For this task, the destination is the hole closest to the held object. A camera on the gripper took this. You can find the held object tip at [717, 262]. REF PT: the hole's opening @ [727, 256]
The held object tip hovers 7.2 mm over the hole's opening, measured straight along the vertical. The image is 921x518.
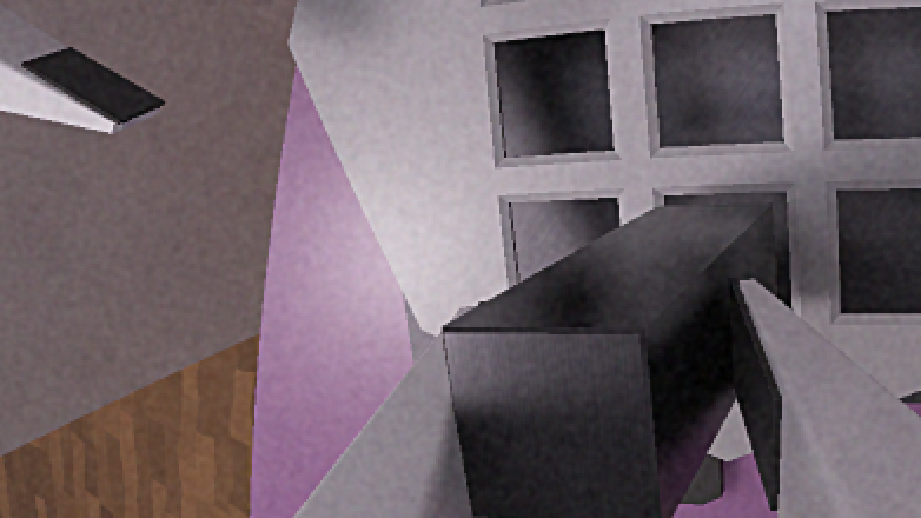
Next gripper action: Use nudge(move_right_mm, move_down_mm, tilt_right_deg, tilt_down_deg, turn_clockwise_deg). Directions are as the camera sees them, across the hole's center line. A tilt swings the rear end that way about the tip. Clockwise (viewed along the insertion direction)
nudge(0.5, 0.1, 0, 0, 0)
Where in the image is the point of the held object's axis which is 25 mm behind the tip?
[688, 292]
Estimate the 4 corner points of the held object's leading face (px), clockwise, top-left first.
[659, 208], [770, 205], [776, 316], [667, 316]
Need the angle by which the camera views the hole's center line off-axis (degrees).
17°
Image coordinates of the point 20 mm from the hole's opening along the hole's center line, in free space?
[706, 277]
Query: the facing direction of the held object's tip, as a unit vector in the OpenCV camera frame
[0.26, -0.25, 0.93]
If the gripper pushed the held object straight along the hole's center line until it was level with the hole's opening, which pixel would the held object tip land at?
[724, 255]
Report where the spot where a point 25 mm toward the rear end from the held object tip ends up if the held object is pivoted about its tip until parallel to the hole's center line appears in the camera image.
[688, 292]
